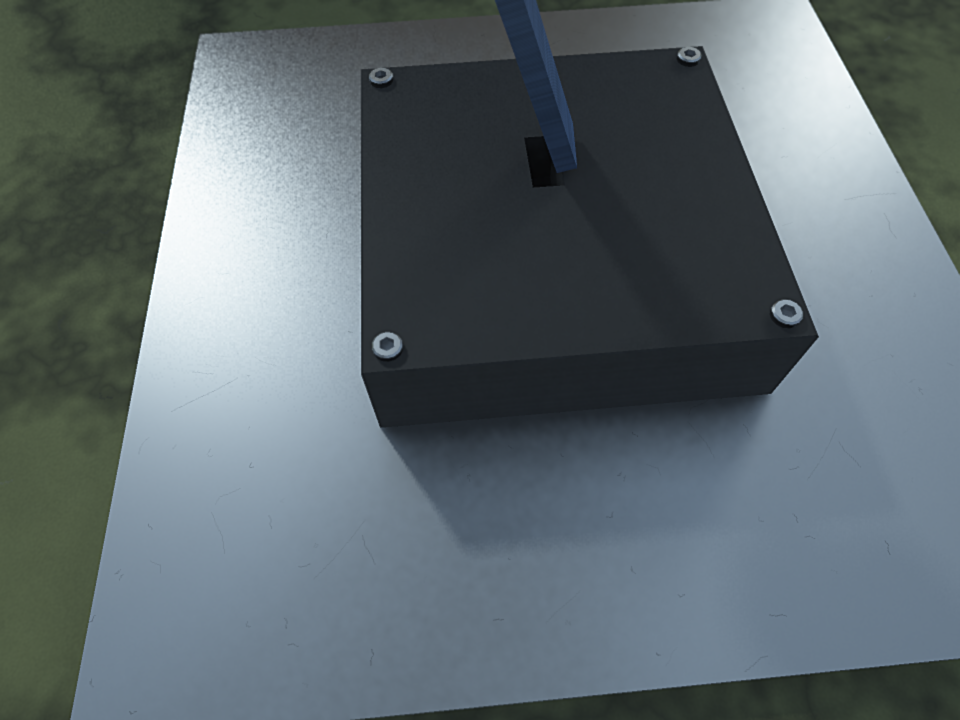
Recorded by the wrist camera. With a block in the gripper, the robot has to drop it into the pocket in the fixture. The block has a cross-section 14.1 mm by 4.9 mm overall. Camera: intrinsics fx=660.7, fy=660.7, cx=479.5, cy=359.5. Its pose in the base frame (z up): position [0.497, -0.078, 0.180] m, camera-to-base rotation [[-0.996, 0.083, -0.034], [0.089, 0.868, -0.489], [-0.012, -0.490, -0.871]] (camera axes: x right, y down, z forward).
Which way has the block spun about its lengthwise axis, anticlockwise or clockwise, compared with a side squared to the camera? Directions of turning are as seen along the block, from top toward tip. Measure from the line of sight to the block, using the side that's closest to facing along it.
clockwise
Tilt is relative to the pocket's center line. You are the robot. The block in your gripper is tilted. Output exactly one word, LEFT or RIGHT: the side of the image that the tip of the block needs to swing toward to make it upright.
LEFT
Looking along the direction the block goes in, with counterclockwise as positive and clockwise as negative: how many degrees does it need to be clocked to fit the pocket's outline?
5°
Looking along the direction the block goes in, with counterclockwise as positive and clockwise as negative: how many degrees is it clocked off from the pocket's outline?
-5°
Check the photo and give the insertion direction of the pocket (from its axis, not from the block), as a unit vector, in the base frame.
[0.00, 0.00, -1.00]
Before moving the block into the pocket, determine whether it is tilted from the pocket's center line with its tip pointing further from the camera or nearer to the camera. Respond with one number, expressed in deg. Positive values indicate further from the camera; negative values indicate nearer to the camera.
6
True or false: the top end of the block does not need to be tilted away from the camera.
False
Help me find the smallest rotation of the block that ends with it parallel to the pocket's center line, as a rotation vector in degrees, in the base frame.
[2, -19, 0]
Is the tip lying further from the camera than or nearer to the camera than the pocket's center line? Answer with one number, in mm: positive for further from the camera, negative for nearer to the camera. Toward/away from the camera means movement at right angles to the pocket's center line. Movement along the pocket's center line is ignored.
3
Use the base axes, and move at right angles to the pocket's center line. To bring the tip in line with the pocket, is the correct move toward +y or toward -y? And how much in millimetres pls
+y, 2 mm
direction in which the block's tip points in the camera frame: [0.33, 0.41, 0.85]
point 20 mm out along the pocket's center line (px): [550, 90]
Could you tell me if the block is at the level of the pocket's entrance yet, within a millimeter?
yes
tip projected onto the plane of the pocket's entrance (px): [565, 153]
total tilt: 19°
